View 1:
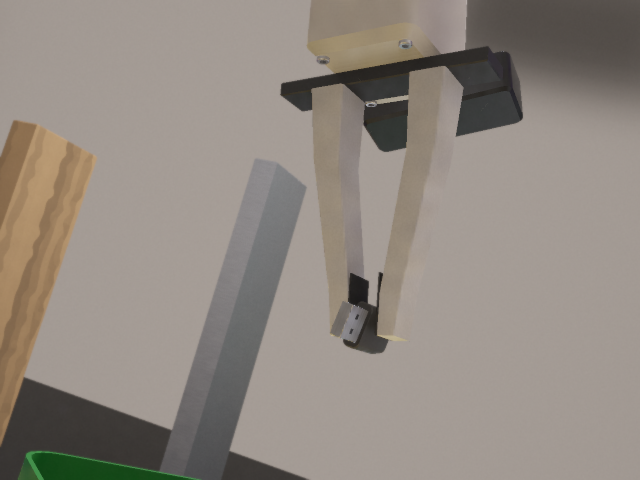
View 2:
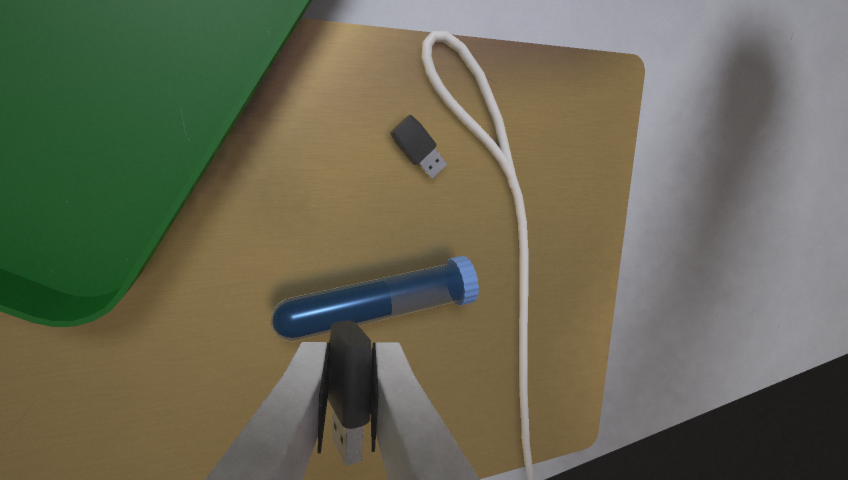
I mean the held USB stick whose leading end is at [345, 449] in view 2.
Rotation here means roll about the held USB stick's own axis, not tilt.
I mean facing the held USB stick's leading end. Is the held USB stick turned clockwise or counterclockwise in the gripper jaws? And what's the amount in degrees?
Clockwise, 21 degrees
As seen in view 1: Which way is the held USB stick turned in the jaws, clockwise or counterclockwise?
Clockwise
